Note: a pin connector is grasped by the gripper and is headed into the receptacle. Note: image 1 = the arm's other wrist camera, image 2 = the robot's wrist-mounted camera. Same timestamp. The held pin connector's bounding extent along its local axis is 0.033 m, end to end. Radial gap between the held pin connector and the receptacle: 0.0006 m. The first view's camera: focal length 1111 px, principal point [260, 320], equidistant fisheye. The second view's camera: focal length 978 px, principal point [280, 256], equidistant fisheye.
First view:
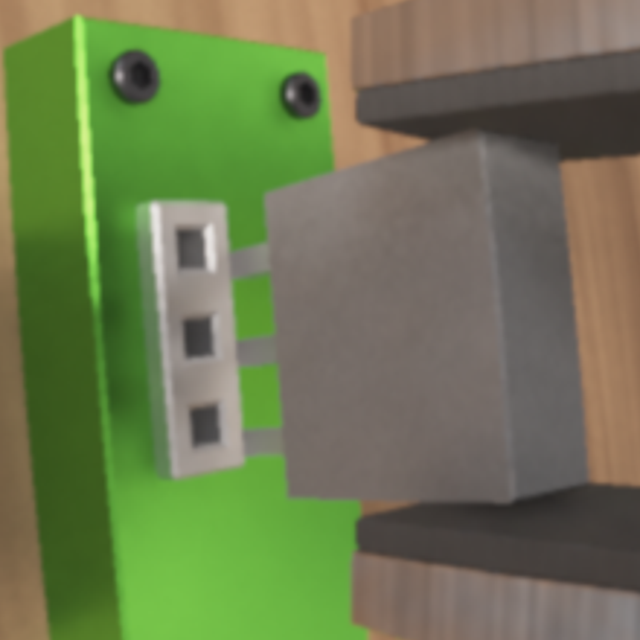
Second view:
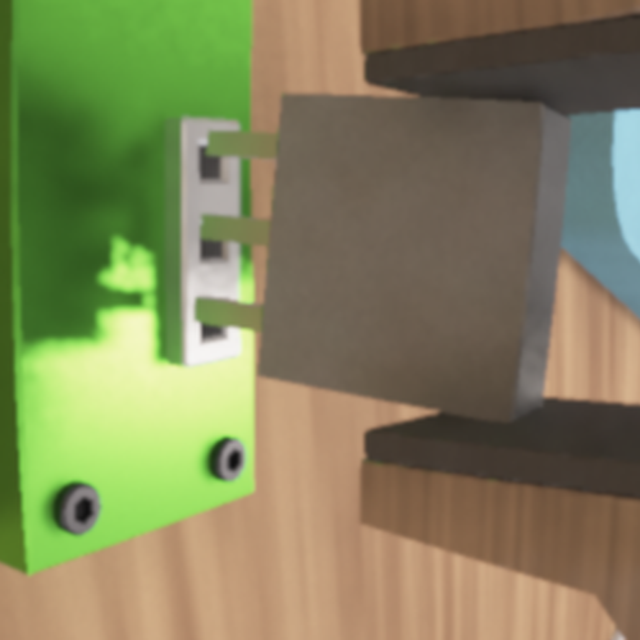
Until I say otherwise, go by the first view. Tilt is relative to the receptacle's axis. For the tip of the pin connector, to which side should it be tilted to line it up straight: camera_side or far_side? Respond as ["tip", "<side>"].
["tip", "camera_side"]
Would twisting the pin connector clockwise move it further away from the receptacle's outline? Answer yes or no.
Yes
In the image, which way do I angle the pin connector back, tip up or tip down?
Tip up
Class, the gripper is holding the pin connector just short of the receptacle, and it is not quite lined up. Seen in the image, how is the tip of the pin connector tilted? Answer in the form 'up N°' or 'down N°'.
down 4°
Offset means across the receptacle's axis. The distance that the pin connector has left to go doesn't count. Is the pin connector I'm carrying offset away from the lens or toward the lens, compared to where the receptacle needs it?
It's offset away from the lens.
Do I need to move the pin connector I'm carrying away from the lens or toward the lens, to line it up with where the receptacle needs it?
I need to move it toward the lens.
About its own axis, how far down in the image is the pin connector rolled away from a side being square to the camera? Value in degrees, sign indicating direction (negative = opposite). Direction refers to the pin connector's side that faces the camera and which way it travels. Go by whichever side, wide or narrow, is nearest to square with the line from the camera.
-5
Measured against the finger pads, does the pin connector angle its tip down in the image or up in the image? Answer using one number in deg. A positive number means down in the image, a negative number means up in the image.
6
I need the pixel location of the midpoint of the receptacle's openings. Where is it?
[202, 337]
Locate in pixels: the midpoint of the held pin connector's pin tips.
[246, 353]
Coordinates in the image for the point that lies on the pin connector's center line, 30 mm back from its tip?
[502, 317]
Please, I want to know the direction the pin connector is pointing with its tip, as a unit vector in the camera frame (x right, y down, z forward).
[-0.61, 0.11, 0.78]
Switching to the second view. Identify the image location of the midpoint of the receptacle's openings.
[214, 241]
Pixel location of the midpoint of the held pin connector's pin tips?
[207, 226]
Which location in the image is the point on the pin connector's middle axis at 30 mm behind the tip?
[506, 259]
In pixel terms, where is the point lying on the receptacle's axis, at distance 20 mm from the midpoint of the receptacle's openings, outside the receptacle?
[385, 250]
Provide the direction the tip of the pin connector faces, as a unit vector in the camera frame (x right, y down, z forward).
[-0.85, -0.11, 0.51]
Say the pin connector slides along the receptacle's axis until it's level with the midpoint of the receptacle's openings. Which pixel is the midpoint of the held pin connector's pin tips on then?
[191, 225]
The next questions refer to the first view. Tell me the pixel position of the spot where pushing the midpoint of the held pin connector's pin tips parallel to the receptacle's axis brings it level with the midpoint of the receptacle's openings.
[231, 354]
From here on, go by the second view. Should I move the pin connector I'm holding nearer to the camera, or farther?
I should move it farther.
